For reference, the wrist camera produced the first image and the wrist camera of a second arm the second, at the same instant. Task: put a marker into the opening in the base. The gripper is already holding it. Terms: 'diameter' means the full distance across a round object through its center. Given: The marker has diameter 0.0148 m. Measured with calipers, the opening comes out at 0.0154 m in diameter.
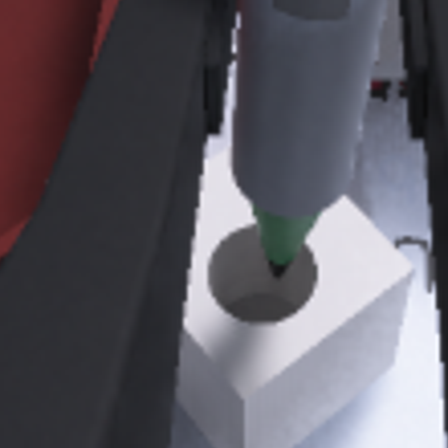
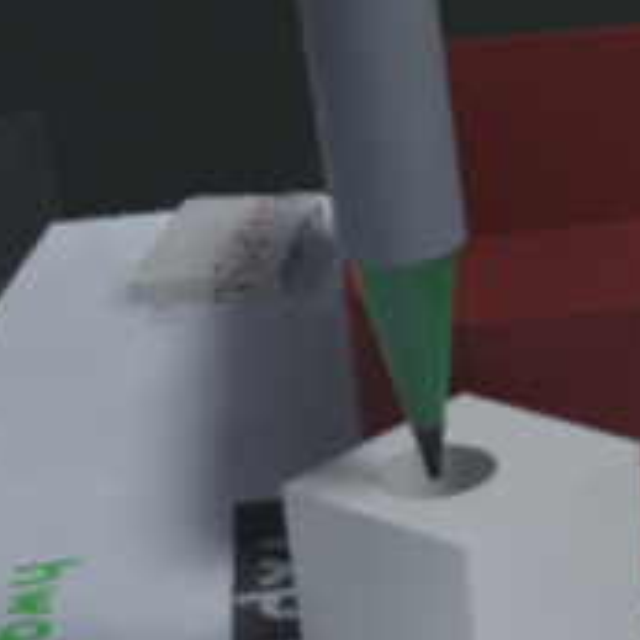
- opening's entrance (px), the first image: (262, 272)
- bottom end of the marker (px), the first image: (277, 273)
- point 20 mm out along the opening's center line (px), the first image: (263, 200)
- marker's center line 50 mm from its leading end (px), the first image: (302, 77)
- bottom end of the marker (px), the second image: (435, 477)
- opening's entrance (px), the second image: (434, 471)
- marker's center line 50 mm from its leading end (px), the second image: (380, 89)
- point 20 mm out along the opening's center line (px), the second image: (419, 321)
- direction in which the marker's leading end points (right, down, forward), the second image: [0.04, 0.91, 0.40]
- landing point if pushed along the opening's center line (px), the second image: (435, 478)
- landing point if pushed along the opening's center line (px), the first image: (277, 274)

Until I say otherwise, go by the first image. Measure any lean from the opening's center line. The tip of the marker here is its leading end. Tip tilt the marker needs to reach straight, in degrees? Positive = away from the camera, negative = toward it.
-2°

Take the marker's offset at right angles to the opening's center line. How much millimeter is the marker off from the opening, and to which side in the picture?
2.2 mm to the right

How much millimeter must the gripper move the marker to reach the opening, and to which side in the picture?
2.2 mm to the left

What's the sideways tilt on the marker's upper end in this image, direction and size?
Right, 2°

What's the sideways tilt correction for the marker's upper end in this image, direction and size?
Left, 2°

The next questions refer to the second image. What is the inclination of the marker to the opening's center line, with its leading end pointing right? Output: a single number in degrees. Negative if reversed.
2

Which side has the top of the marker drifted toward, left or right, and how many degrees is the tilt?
Left, 2°
